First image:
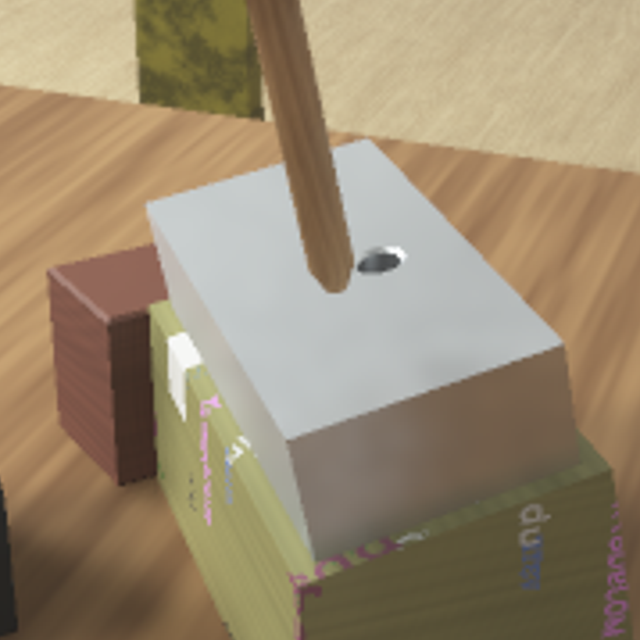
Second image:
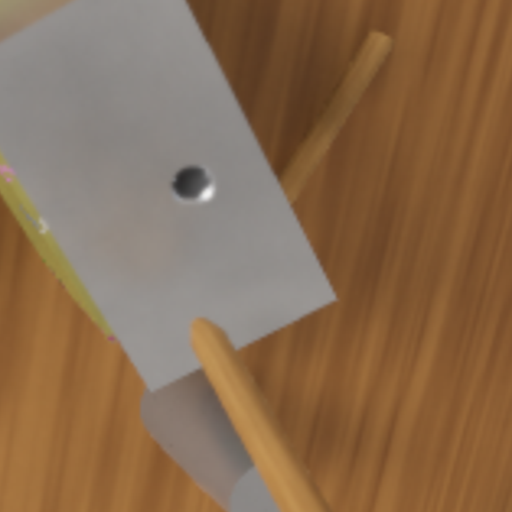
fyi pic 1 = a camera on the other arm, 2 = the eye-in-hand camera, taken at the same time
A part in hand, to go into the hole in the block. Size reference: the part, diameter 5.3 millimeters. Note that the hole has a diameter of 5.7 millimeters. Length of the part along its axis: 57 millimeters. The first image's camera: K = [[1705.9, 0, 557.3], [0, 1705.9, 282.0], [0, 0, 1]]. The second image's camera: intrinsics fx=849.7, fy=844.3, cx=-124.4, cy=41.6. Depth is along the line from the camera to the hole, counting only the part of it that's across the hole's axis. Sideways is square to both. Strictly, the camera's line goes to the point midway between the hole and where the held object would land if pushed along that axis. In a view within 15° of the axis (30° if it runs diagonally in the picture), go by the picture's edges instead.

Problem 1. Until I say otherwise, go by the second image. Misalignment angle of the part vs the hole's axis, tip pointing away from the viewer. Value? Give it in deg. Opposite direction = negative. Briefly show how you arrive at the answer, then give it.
Tip at (199, 323)
20 mm back along its center line: (263, 436)
If it were straight, that would be at (262, 421)
The difference has a component of 14.5 px away from the viewer
At about 6.03 px/mm, that's 14.5 / 6.03 = 2.4 mm
Its tail end leans asin(2.4 / 20) = 7° that way, so its tip points toward the viewer
Final answer: -7
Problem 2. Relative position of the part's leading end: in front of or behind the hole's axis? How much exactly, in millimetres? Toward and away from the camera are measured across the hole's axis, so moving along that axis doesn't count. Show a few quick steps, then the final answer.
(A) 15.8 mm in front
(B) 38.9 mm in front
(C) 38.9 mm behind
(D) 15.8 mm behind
The second image: tip at (199, 323), hole at (192, 184)
The first image: tip at (336, 286), hole at (378, 260)
Let g be the gap along the axis, d the offset away from the second image's camera, and s the offset to the right in the second image
s ≈ -11.4 mm
In the second image it looks 16.6 mm out along the axis: 0.58 g + 0.81 d + 0.06 s = 16.6
In the first image it looks -2.1 mm out along the axis: 0.88 g - 0.45 d + 0.16 s = -2.1
Solving: g = 7.8 mm, d = 15.8 mm
Final answer: D
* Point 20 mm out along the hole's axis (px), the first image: (351, 117)
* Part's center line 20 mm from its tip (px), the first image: (304, 141)
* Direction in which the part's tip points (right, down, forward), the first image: [0.10, 0.79, 0.61]
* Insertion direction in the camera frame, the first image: [0.11, 0.86, 0.50]
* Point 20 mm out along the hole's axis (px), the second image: (254, 258)
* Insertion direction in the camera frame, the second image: [-0.04, -0.32, 0.95]
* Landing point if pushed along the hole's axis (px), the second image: (179, 293)
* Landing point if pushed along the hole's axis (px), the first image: (347, 342)
